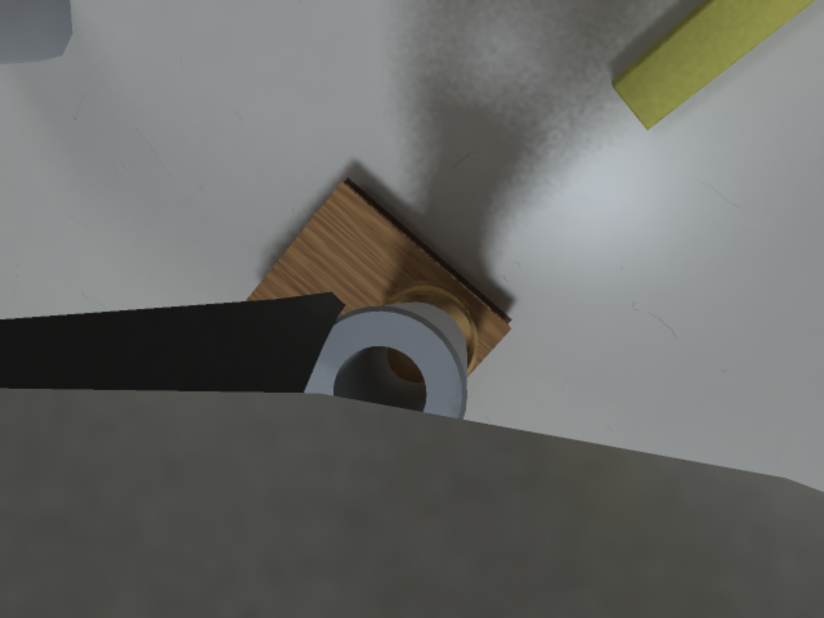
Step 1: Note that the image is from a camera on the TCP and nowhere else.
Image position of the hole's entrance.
(423, 344)

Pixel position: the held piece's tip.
(414, 354)

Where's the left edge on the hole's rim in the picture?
(373, 344)

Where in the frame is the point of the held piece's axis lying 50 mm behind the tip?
(395, 375)

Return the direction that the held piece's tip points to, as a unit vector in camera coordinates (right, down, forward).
[0.11, -0.03, 0.99]

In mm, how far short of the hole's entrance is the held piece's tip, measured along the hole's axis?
Unclear from nearly end-on: probably 13 to 34 mm. A look from the side would help.

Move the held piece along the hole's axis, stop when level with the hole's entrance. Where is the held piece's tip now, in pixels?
(415, 342)

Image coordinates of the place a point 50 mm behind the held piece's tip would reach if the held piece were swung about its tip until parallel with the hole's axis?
(411, 399)

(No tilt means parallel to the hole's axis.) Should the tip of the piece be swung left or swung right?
It should be swung left.

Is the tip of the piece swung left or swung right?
It's swung right.

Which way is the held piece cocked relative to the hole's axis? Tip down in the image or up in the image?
down

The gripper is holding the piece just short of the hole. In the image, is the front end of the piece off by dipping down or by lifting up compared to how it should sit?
down
